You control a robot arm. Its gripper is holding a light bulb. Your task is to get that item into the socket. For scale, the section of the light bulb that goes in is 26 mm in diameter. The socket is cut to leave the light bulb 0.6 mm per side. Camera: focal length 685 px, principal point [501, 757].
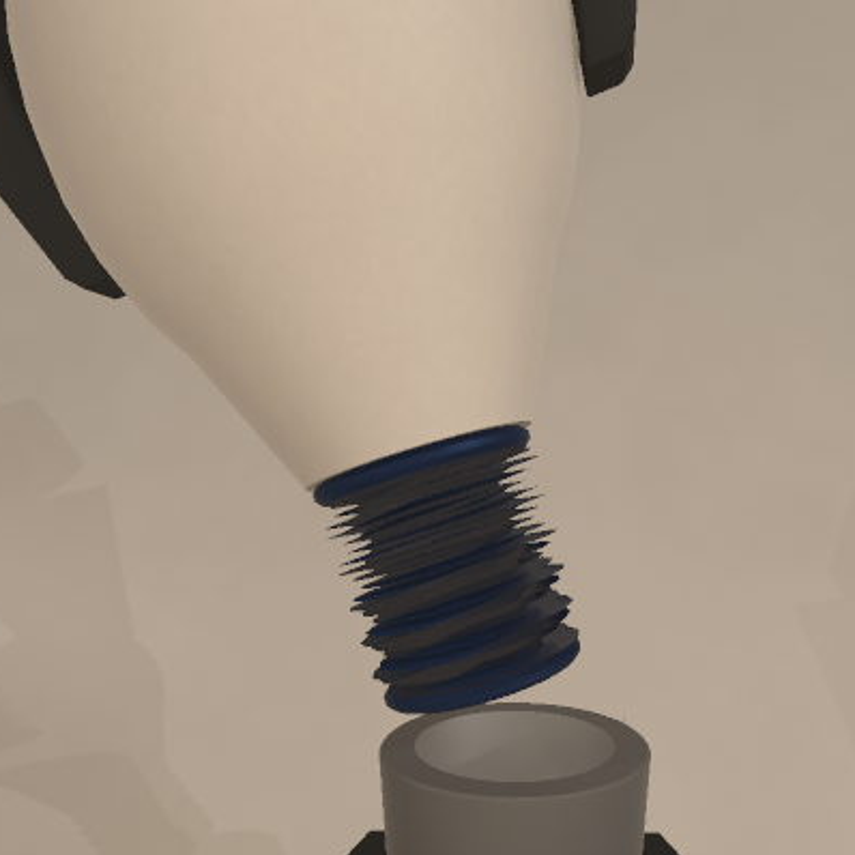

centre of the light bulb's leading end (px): [483, 677]
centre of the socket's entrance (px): [514, 741]
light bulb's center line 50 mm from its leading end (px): [343, 204]
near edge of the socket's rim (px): [516, 782]
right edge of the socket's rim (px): [614, 741]
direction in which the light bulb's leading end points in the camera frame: [0.27, 0.90, 0.34]
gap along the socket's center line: 10.2 mm
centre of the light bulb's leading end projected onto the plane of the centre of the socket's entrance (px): [484, 753]
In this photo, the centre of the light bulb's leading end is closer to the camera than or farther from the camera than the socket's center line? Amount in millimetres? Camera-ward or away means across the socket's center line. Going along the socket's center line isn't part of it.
closer, 4.5 mm
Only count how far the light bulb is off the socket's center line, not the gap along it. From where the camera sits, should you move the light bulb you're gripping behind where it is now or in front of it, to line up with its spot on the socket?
Behind
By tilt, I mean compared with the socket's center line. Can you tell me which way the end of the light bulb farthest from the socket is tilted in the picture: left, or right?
Left
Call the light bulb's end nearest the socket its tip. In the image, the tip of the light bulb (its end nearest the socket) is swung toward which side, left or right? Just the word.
right
